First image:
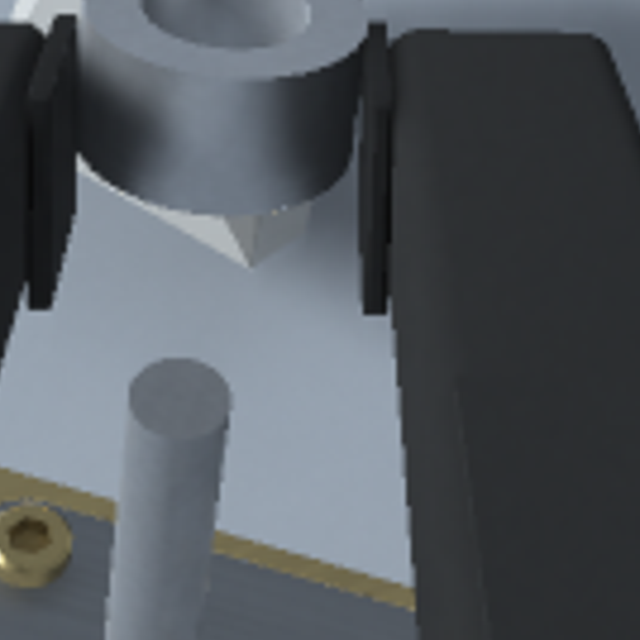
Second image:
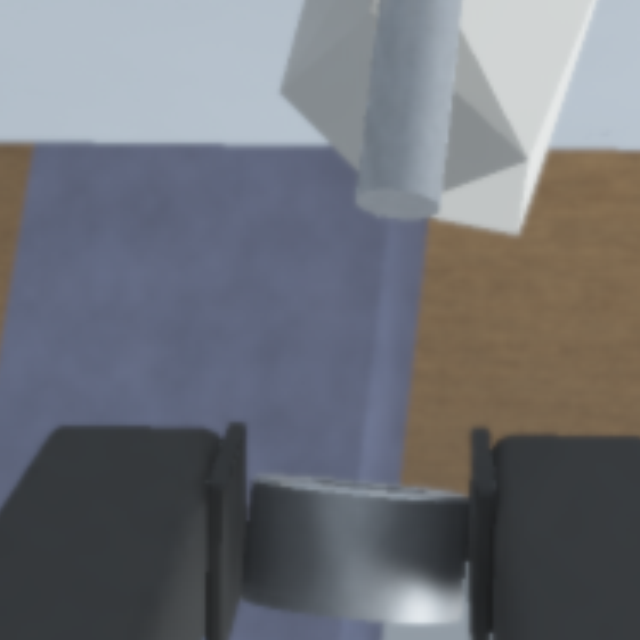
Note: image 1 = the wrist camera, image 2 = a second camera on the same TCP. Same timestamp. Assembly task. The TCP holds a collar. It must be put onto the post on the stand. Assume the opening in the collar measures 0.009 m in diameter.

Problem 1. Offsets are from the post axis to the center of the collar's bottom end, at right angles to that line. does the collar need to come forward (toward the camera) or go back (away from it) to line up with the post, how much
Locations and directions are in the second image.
forward, 0.8 mm

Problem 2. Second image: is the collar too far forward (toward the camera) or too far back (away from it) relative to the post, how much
too far back, 0.8 mm

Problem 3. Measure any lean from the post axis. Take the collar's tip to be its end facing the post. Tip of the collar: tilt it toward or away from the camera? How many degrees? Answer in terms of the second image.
Away, 15°

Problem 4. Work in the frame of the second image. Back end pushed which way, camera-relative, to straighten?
Toward the camera.
